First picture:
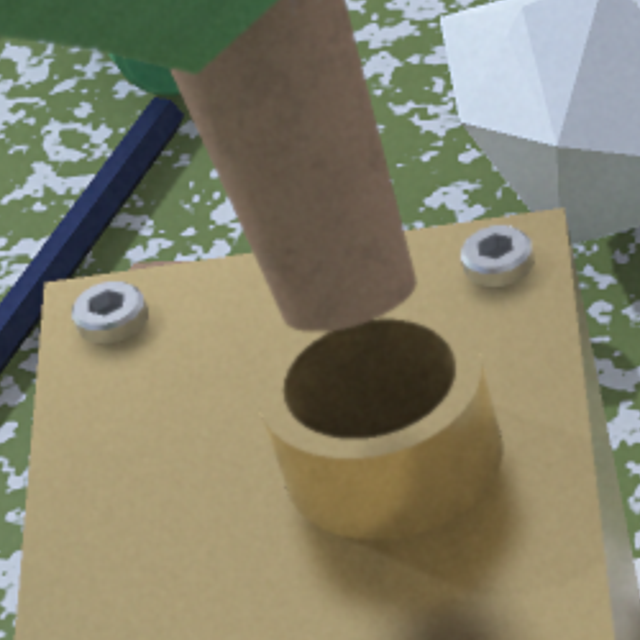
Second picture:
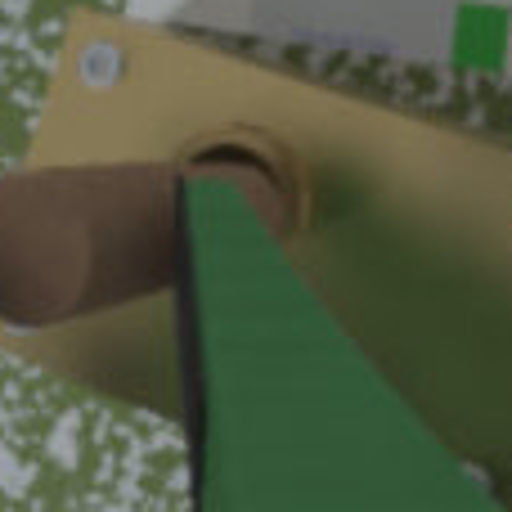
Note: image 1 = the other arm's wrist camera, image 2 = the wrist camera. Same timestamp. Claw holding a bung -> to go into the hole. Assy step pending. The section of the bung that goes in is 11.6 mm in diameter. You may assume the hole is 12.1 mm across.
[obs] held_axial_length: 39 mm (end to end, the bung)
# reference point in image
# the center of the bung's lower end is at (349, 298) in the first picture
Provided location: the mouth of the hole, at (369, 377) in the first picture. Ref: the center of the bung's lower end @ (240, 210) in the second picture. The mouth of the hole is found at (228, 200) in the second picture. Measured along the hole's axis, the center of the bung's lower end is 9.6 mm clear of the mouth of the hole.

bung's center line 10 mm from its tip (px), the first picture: (300, 157)
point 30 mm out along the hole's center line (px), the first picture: (261, 11)
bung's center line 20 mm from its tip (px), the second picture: (142, 227)
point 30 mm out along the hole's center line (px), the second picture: (171, 226)
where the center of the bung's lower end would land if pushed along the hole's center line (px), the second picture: (255, 203)
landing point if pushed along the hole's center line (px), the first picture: (380, 403)
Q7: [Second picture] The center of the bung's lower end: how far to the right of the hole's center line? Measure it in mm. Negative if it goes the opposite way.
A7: 2.9
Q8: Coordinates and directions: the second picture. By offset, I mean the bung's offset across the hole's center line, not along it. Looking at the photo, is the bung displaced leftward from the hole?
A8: No
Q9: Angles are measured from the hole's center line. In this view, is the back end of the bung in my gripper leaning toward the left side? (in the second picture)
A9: Yes
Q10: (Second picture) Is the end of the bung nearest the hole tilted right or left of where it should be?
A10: right
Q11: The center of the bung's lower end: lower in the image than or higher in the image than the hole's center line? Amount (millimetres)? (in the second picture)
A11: 0.2 mm lower
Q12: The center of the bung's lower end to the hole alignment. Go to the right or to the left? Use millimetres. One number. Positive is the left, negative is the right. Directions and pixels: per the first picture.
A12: 0.2
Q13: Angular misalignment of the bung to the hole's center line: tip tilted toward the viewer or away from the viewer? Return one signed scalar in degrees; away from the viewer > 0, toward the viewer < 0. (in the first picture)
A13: -17
